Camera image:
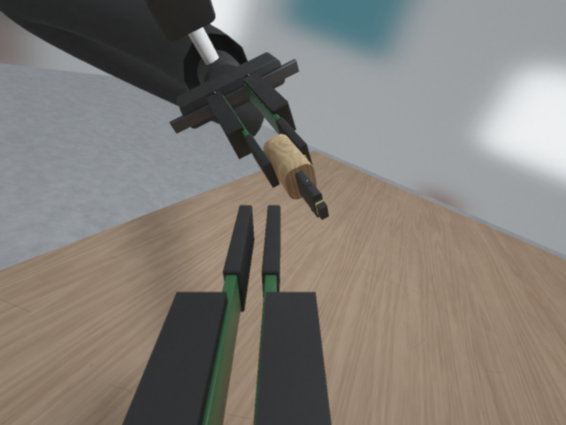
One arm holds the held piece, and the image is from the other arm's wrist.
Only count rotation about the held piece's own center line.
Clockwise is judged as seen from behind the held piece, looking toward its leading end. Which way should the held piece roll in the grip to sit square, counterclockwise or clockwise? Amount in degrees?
Clockwise, 4°

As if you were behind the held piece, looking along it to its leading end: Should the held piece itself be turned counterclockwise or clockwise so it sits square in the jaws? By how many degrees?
Clockwise, 4°

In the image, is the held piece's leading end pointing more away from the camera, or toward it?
Toward
